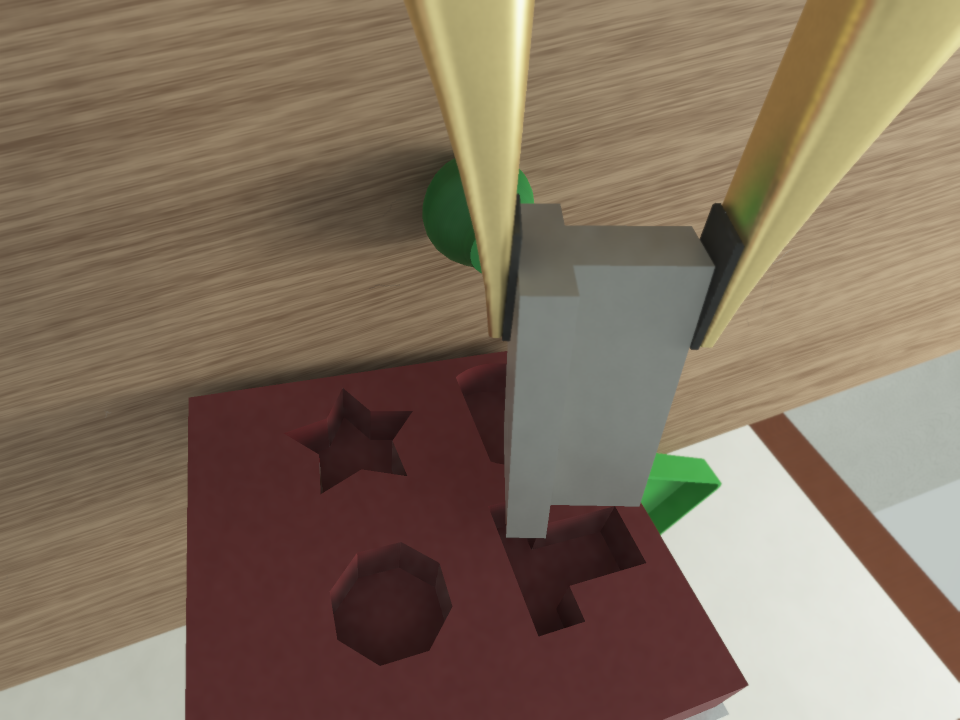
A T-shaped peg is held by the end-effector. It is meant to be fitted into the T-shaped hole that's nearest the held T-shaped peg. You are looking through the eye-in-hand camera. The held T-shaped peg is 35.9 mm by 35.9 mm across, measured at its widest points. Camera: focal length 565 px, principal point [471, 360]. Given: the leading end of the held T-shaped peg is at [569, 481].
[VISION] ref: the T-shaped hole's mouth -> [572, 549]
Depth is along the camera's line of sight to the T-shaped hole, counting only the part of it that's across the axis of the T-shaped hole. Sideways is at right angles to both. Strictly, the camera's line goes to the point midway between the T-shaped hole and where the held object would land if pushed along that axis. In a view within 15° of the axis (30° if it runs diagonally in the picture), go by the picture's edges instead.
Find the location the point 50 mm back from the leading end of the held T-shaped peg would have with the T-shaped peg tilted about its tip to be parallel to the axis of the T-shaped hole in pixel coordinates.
[625, 354]
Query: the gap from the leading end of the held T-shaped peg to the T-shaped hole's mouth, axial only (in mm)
22.3 mm
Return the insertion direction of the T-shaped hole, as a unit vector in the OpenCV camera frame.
[-0.12, 0.70, 0.70]
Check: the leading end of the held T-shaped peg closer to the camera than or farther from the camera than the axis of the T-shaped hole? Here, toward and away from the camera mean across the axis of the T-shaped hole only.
Farther
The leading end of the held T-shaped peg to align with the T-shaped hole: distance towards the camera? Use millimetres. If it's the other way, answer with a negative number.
+4.8
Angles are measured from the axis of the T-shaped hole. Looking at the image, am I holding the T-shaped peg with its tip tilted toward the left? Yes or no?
No
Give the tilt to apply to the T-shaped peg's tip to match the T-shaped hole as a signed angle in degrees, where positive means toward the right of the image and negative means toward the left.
-9°
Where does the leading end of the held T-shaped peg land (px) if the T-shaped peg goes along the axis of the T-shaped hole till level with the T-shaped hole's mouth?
[551, 521]
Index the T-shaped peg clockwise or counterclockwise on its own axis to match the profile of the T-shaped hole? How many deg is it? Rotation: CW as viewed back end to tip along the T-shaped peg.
Counterclockwise, 20°
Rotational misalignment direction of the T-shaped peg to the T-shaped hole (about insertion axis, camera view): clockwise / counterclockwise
clockwise
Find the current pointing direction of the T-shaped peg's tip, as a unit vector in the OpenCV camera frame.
[0.01, 0.76, 0.65]
